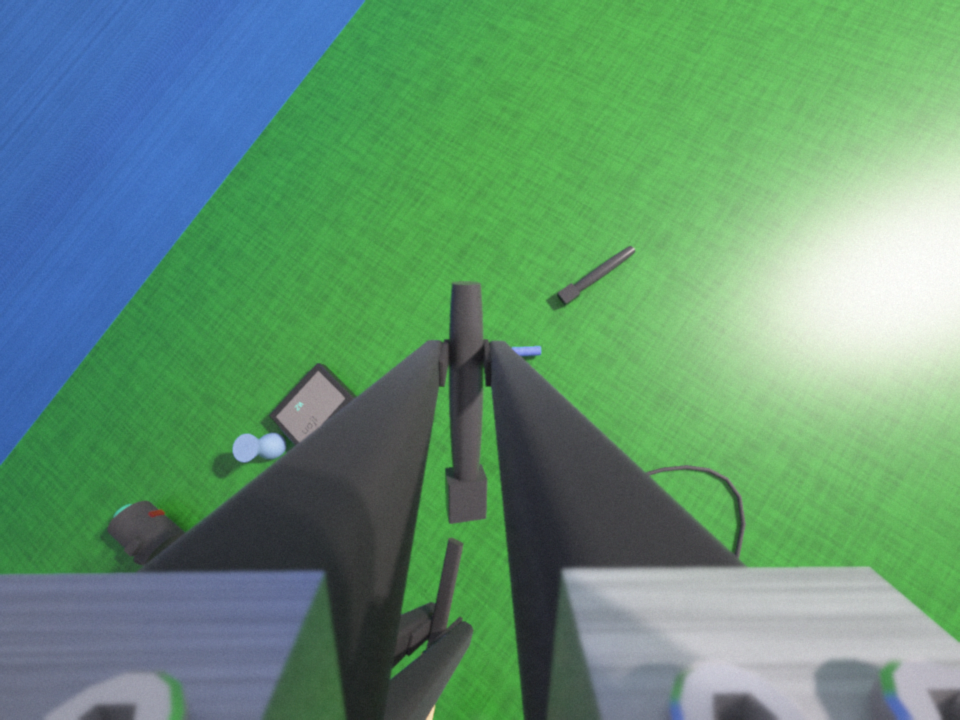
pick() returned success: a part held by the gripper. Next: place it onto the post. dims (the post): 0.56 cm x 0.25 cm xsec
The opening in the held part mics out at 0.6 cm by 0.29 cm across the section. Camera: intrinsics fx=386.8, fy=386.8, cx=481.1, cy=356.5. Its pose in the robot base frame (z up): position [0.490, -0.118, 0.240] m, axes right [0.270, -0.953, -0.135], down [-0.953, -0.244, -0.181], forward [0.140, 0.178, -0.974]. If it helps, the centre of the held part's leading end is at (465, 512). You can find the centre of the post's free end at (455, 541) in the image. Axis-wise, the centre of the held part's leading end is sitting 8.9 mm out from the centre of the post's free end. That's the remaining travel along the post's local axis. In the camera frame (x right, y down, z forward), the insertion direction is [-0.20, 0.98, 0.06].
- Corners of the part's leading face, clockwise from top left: (445, 505), (480, 500), (487, 519), (448, 525)
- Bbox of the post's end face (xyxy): [448, 537, 463, 545]
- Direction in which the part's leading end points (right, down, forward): [-0.02, 0.95, 0.31]
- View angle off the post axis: 61°
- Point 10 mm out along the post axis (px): (461, 512)
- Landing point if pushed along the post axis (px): (460, 538)
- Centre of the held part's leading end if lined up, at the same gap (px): (461, 515)
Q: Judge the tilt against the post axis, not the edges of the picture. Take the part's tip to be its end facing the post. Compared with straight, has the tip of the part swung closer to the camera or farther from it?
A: farther
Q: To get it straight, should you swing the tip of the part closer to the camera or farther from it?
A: closer
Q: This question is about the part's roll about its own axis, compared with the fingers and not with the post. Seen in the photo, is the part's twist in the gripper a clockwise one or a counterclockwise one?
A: It's a counterclockwise twist.
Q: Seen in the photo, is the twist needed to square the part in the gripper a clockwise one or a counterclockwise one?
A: It's a clockwise twist.
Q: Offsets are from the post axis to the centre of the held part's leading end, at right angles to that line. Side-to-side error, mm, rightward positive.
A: 1.2 mm
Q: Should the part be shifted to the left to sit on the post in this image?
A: Yes
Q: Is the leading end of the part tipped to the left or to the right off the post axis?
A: Right
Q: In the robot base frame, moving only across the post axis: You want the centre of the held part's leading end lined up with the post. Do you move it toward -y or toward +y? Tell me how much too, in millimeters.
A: +y, 0.8 mm
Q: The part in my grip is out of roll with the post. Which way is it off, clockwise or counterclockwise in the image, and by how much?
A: Counterclockwise, by 42°.
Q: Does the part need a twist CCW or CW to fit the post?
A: It needs a 42° twist CW.
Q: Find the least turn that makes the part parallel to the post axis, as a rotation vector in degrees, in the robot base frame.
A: [1, 16, -7]
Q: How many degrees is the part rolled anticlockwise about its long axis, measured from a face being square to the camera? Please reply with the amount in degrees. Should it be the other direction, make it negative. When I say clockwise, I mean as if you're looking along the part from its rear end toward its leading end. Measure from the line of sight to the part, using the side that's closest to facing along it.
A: 10
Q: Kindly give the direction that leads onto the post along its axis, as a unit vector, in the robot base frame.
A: [-0.98, -0.04, -0.21]
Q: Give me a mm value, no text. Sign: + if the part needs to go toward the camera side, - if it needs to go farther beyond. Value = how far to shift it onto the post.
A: 2.7
